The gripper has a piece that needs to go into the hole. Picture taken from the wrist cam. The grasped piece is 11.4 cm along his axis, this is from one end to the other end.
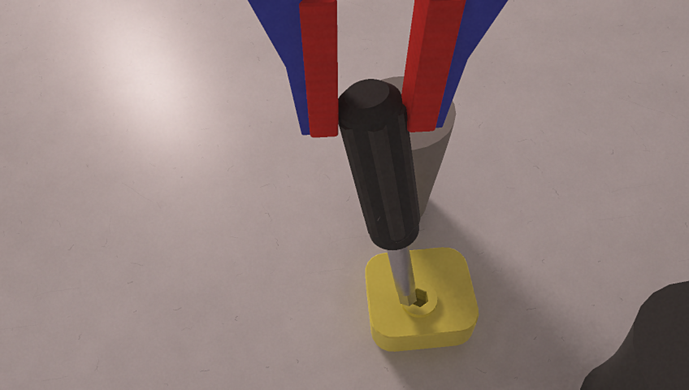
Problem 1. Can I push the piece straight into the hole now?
No. Swing the piece's back end 8° right and 3° to the near side, pivoting on its tip. Shift the piece 5 mm right and 3 mm to the far side. Then slide it straight in.

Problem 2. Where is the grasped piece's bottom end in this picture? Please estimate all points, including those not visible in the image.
[407, 298]

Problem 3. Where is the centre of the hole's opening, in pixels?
[418, 297]

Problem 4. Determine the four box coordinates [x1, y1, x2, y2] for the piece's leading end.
[400, 291, 415, 305]

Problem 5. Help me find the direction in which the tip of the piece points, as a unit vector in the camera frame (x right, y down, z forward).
[0.19, 0.64, 0.75]

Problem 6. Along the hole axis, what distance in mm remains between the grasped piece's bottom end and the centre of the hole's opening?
5 mm

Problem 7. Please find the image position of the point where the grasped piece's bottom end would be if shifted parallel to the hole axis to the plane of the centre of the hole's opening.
[407, 302]
